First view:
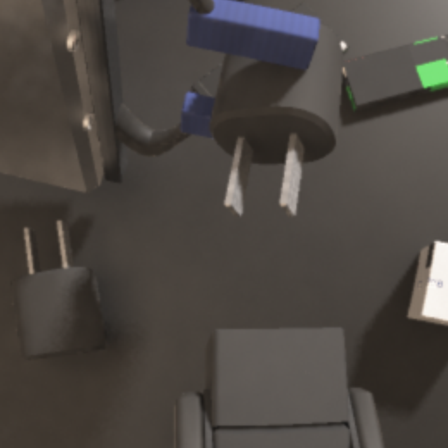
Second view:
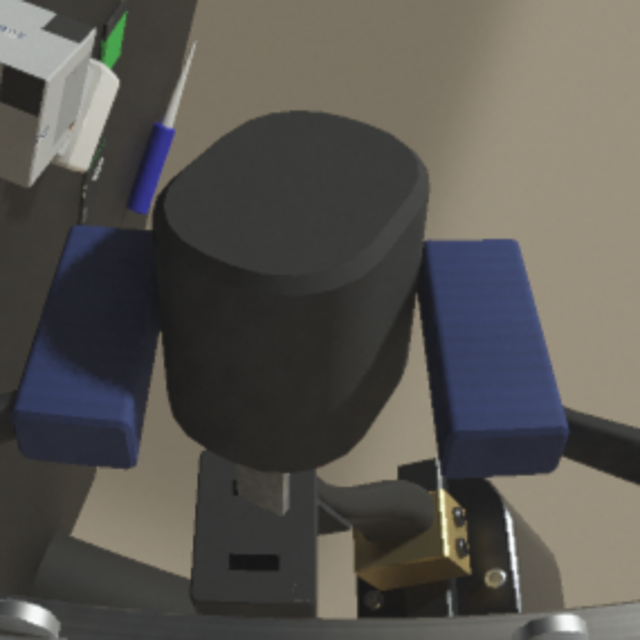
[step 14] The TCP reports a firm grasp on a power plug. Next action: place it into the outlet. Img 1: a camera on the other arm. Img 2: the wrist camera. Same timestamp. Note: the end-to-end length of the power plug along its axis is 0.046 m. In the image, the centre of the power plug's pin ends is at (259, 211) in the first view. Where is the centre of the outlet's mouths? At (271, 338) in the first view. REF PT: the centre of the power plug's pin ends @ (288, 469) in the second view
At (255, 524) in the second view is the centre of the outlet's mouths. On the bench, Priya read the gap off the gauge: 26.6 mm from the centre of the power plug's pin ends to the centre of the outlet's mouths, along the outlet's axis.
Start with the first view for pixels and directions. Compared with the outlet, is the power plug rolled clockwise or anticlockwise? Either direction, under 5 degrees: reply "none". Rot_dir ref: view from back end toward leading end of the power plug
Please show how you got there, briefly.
Across its leading end, its midline runs from (229, 211) to (290, 211)
Matched to the outlet, that would run from (227, 204) to (291, 218)
So it's rolled about 28° clockwise
Answer: clockwise
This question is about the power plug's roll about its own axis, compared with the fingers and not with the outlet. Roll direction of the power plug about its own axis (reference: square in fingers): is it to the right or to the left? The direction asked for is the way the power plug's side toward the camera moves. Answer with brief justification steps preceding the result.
Across its leading end, its midline runs from (229, 211) to (290, 211)
Square in the fingers, that would run from (227, 204) to (291, 218)
So it's rolled about 28° to the left
Answer: left
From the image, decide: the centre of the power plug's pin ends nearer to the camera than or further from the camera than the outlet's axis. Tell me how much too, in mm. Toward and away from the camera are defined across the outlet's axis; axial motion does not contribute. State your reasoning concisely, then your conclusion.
The first view: leading end at (259, 211), outlet at (271, 338)
The second view: leading end at (288, 469), outlet at (255, 524)
Let g be the gap along the axis, d the offset away from the first view's camera, and s the offset to the right in the first view
s ≈ -1.4 mm
In the first view it looks 27.3 mm out along the axis: 0.98 g - 0.21 d = 27.3
In the second view it looks 5.2 mm across the axis (right is positive): -0.94 d + 0.35 s = 5.2
Solving: g = 26.6 mm, d = -6.1 mm
Answer: 6.1 mm nearer
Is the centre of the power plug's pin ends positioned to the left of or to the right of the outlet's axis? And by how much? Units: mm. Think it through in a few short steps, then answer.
Leading end at (259, 211), outlet at (271, 338)
Gap along the axis ≈ 26.6 mm
Pushed straight in, it lands at (264, 332)
Its miss has a component of 6.8 px to the left
Scale that way ≈ 4.89 px/mm
Offset = 6.8 / 4.89 = 1.4 mm
Answer: 1.4 mm left
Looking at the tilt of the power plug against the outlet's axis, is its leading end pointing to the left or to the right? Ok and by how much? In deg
12 degrees left
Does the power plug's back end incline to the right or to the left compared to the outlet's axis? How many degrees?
12 degrees right
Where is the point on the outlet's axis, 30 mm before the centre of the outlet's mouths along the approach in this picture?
(265, 208)
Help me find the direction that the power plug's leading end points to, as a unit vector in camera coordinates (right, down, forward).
[-0.23, 0.86, -0.46]
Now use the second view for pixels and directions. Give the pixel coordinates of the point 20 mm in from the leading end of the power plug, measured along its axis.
(290, 366)
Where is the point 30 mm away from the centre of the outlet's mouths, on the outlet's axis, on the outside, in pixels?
(242, 440)
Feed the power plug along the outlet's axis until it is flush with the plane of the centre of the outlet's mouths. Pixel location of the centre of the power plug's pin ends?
(292, 540)
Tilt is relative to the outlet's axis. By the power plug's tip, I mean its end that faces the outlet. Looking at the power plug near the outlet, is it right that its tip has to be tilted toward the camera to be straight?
No
